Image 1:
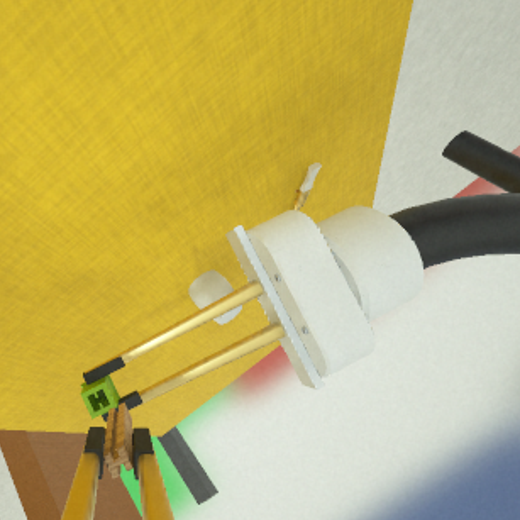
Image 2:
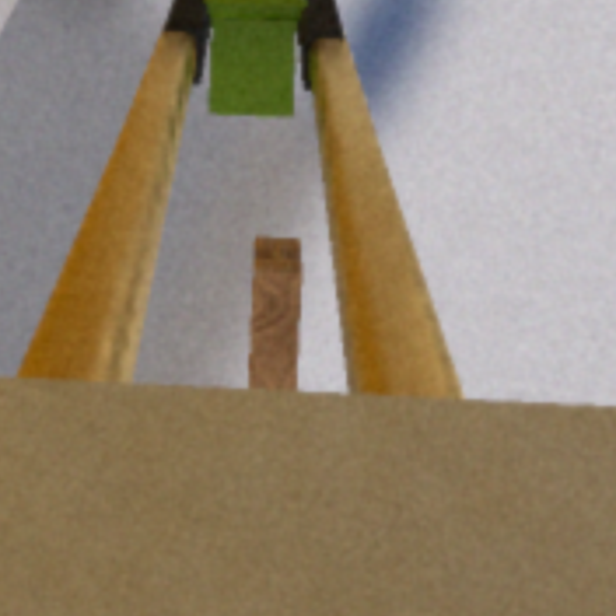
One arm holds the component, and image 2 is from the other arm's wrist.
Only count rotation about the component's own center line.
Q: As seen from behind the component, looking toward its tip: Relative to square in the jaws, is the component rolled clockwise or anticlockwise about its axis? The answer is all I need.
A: Anticlockwise
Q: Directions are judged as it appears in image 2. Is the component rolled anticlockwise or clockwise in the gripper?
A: Clockwise
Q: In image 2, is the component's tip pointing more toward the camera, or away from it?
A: Toward
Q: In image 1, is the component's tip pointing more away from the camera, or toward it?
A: Away
